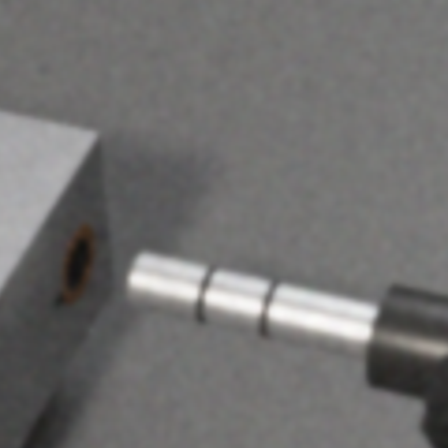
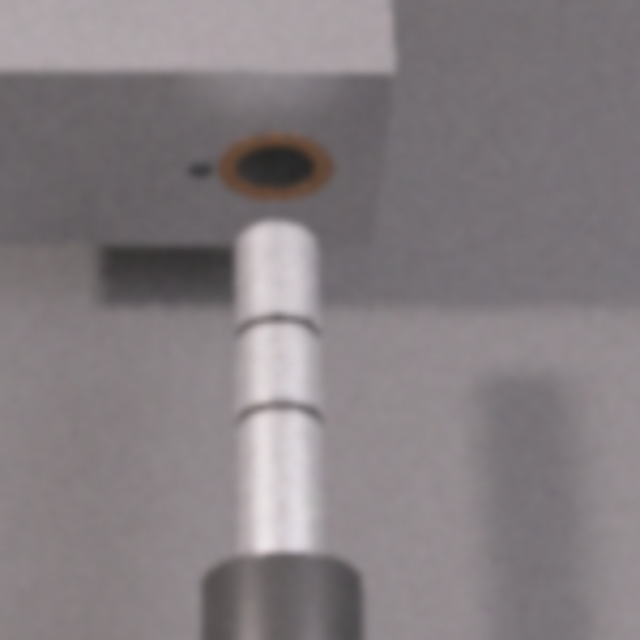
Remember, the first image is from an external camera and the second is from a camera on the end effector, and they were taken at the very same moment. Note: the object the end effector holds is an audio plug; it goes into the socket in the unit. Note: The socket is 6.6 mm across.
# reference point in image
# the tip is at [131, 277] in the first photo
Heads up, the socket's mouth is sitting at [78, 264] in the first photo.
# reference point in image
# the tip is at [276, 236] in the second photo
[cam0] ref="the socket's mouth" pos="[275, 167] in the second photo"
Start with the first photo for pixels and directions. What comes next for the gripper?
It's lined up and straight, so push it straight in.
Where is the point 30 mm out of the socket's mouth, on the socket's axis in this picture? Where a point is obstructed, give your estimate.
[326, 321]
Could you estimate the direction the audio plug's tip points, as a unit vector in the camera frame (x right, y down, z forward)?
[-0.94, -0.21, 0.26]
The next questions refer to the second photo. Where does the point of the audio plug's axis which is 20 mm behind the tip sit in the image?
[280, 460]
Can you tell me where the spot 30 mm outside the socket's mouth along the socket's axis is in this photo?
[280, 499]
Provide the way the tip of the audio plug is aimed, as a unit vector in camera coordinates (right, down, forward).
[0.01, -0.92, 0.39]
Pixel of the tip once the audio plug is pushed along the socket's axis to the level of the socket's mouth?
[275, 168]
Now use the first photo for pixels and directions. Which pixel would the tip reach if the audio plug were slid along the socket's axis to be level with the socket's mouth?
[78, 265]
